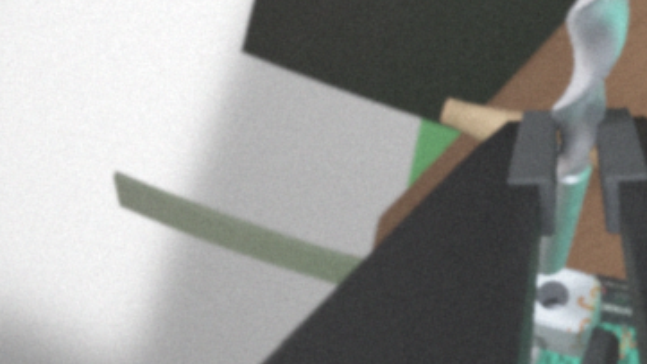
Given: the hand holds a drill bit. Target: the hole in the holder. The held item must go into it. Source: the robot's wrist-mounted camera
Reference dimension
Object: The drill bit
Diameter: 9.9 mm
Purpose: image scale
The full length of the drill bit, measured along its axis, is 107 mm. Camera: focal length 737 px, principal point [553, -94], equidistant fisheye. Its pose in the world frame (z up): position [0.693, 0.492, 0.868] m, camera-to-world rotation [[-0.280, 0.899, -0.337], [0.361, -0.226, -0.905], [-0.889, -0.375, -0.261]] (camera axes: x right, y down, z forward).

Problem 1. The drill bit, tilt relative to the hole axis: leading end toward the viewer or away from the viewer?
Toward
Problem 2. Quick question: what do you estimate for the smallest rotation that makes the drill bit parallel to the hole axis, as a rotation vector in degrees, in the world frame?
[5, 6, -5]
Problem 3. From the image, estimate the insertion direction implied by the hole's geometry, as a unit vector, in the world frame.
[0.43, -0.76, -0.49]
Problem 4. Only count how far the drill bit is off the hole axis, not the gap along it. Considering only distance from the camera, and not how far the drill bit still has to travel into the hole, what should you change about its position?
Move it farther from the camera
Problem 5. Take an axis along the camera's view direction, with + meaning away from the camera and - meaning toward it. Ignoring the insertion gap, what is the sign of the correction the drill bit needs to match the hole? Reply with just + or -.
+
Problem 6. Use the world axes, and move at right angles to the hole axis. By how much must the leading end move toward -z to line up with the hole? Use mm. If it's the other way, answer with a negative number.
-0.4
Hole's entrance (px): [552, 295]
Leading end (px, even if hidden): [546, 260]
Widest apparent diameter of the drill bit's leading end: 31 px
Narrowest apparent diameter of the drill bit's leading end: 27 px
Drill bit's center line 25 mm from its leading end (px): [556, 214]
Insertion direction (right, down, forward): [0.04, 0.74, 0.67]
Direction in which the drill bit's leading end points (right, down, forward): [-0.10, 0.79, 0.60]
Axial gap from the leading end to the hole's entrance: 42.8 mm
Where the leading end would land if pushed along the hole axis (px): [553, 307]
